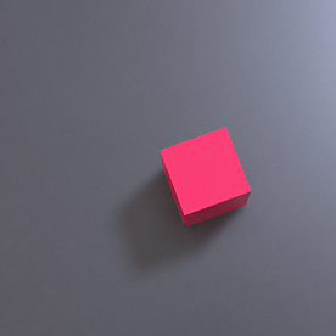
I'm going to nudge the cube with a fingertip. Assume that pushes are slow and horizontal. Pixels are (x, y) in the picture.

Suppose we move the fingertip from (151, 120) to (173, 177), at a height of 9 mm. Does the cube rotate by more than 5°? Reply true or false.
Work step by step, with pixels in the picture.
In the picture, it goes mostly down.
The center of mass is at (204, 178).
The push's line passes left of the center of mass.
Pushing down, left of the center of mass, turns it counterclockwise.
Answer: true
